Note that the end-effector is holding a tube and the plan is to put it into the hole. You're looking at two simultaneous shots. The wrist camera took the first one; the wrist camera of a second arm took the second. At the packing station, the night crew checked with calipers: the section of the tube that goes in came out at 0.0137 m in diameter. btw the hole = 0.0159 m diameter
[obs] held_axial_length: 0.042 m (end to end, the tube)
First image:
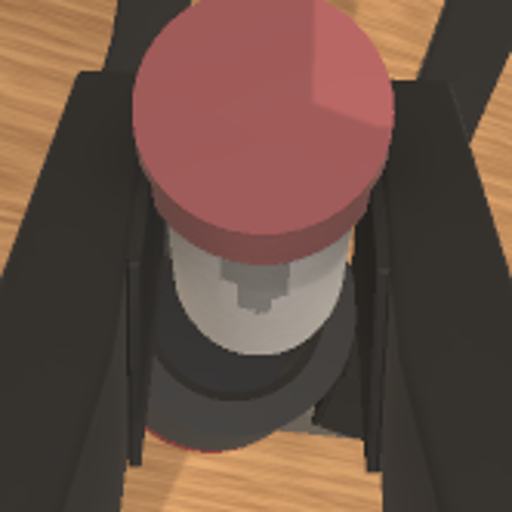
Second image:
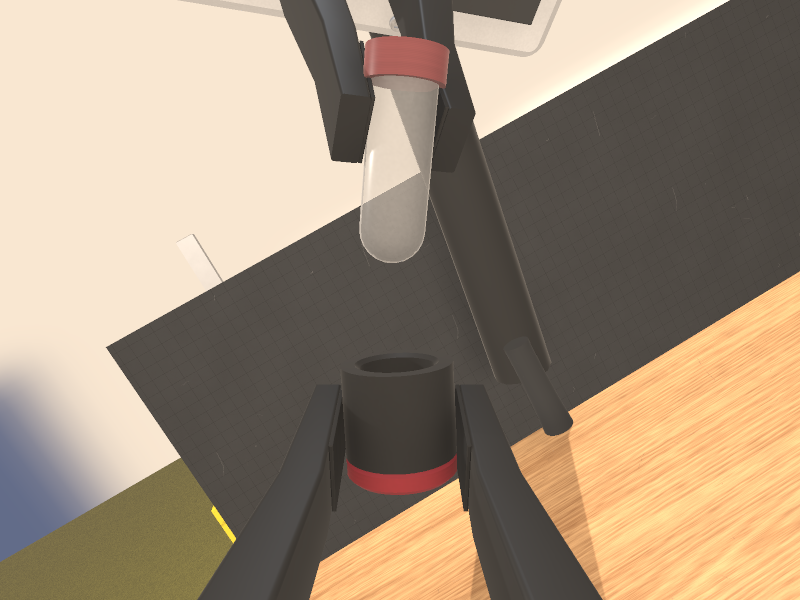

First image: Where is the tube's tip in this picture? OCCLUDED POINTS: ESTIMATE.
[258, 288]

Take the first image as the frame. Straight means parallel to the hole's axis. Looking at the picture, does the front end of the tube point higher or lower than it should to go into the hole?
lower

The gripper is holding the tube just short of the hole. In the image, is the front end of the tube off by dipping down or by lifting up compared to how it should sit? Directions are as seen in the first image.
down

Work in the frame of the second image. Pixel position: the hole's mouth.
[396, 362]

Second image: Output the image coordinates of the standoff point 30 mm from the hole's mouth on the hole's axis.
[388, 218]

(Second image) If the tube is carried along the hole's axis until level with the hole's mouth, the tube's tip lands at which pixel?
[395, 360]

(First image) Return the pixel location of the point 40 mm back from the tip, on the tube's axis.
[262, 115]

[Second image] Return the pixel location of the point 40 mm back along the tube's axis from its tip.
[406, 58]

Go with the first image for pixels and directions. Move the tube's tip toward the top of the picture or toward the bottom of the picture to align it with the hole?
up

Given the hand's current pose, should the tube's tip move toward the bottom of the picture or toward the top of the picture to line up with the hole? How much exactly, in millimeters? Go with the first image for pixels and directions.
up, 1.8 mm

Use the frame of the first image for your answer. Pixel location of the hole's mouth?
[234, 303]

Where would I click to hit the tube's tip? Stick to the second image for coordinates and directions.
[389, 262]

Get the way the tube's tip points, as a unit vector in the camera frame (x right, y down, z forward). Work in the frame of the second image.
[-0.09, 0.98, 0.20]

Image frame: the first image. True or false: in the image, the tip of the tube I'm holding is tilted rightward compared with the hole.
True

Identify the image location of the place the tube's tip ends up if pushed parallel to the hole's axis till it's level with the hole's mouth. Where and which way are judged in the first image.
[231, 323]
